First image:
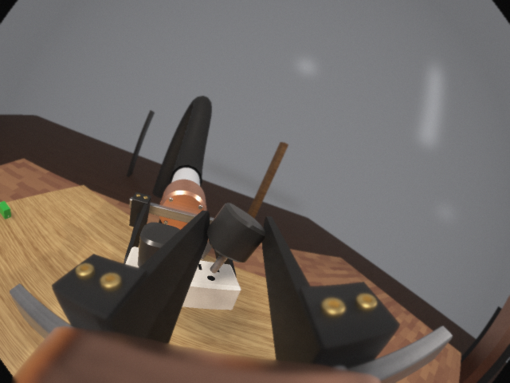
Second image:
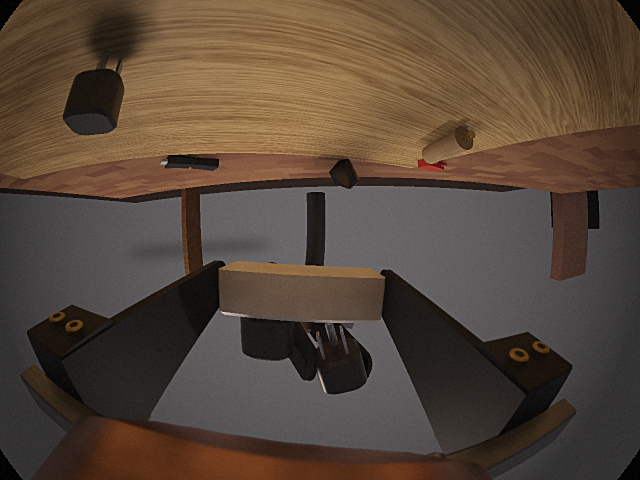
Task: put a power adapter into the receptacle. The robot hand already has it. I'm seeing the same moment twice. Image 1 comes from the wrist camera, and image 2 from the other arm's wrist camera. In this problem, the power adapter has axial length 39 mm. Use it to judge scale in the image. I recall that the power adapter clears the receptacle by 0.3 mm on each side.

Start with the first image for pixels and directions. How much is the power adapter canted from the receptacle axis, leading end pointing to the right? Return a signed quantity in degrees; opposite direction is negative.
-17

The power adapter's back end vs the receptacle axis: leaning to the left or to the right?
right

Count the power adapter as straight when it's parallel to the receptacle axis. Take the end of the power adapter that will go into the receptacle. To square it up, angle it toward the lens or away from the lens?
Away from the lens

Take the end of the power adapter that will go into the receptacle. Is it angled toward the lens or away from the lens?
Toward the lens

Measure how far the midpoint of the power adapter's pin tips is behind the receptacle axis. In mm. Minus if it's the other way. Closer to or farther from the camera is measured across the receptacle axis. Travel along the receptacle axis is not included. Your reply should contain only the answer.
-6

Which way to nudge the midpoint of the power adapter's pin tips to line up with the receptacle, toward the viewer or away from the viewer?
away
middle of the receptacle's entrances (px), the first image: (209, 272)
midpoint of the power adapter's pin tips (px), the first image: (210, 265)
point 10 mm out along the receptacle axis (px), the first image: (213, 261)
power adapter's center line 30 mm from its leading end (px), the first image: (238, 228)
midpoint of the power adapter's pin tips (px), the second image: (328, 326)
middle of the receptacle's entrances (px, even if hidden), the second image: (335, 313)
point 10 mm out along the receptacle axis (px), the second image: (334, 330)
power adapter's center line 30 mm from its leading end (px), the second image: (341, 369)
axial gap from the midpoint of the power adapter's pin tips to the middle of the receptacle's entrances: 10 mm
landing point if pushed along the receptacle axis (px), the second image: (329, 309)
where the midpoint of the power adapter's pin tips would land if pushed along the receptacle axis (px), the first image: (207, 277)

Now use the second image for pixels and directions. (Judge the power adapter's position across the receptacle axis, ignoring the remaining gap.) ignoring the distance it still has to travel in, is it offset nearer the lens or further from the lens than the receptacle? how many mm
further from the lens, 5 mm

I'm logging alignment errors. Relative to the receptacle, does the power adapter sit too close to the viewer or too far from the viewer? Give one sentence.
It sits too far from the viewer.
